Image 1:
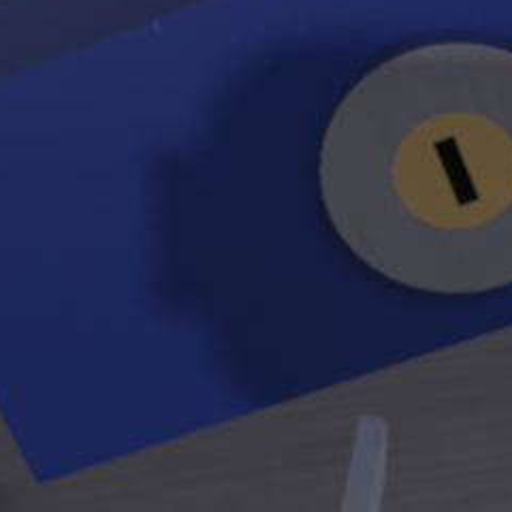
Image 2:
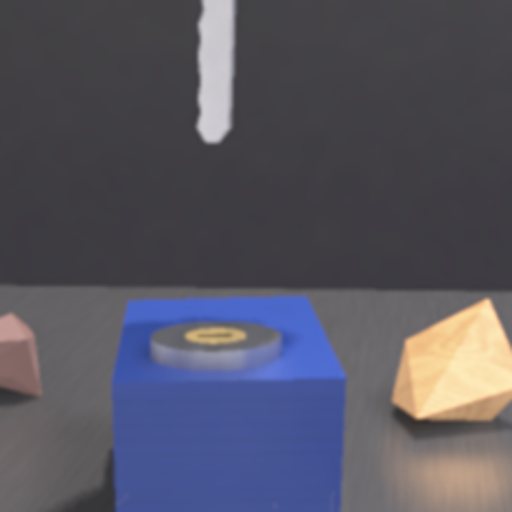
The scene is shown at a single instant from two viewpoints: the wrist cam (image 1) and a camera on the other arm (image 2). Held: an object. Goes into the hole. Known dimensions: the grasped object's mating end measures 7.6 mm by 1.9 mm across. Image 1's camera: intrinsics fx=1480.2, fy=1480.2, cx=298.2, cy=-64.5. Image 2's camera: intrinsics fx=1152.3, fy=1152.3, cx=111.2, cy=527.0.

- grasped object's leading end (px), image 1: [375, 434]
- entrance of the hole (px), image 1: [456, 171]
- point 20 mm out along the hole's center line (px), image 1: [471, 264]
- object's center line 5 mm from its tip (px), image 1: [368, 473]
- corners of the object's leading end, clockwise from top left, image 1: [363, 421], [387, 424], [386, 447], [363, 445]
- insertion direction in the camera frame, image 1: [0.03, -0.29, 0.96]
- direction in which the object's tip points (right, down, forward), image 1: [0.15, -0.29, 0.94]
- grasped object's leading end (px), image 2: [212, 141]
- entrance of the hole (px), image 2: [215, 335]
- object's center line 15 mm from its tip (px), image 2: [214, 68]
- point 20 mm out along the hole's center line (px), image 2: [215, 245]
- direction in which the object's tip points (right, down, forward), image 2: [-0.01, 0.96, 0.28]
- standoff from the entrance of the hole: 40.7 mm
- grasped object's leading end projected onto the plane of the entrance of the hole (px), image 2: [212, 325]
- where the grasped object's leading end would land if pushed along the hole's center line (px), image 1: [369, 205]
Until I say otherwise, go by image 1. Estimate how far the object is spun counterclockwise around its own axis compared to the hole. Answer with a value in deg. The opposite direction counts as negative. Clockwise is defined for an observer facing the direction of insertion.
-22.2
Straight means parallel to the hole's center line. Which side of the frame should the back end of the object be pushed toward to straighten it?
Right
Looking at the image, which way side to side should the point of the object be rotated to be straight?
Left
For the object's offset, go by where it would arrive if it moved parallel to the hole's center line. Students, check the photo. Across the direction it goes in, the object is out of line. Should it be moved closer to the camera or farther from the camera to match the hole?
Closer
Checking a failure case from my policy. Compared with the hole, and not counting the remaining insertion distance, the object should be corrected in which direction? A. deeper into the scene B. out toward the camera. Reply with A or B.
B
